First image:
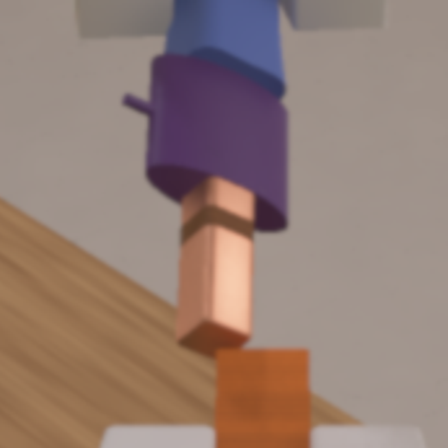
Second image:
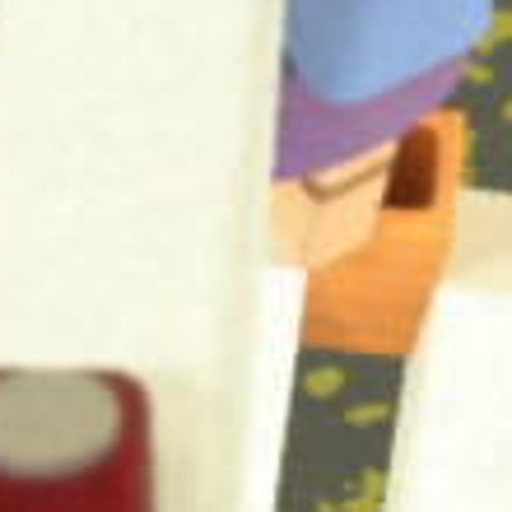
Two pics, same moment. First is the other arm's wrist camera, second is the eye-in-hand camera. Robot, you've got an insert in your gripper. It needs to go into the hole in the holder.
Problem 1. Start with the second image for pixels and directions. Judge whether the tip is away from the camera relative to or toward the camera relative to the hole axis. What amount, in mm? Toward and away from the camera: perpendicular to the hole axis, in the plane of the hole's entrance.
5.0 mm toward
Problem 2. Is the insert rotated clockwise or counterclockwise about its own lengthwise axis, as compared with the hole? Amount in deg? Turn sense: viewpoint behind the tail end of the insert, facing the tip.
36° counterclockwise
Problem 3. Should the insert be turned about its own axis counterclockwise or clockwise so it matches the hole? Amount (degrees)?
36° clockwise
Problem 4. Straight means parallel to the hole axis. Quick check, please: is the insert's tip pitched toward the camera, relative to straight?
Yes
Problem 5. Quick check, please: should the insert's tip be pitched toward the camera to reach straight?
No
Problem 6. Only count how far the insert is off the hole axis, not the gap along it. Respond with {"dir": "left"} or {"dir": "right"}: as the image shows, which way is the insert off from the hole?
{"dir": "left"}
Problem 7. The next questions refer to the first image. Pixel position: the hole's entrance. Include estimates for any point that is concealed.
[262, 368]
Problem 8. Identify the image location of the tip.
[213, 341]
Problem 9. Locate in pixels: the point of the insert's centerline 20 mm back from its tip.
[219, 165]
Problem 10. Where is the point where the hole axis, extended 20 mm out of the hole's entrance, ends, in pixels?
[262, 188]
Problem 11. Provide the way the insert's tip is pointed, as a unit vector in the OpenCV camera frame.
[-0.01, 0.87, -0.49]
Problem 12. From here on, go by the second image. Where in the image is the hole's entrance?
[391, 165]
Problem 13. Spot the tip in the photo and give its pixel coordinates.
[314, 220]
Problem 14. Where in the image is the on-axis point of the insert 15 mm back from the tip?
[340, 115]
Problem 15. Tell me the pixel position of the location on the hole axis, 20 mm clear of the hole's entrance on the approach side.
[429, 32]
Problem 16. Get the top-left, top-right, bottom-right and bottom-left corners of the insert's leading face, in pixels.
[252, 203], [330, 164], [376, 238], [298, 278]
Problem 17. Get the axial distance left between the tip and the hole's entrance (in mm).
0.4
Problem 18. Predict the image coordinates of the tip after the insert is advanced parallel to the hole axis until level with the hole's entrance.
[314, 223]
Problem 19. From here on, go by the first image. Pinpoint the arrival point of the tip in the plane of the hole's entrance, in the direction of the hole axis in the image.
[213, 344]
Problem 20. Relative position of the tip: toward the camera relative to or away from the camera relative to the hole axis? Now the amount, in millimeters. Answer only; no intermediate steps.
4.3 mm toward
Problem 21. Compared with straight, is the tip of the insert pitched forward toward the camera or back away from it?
The tip is pitched forward toward the camera.
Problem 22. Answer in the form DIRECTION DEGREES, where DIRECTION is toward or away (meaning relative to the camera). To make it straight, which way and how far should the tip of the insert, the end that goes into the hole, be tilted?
away 3
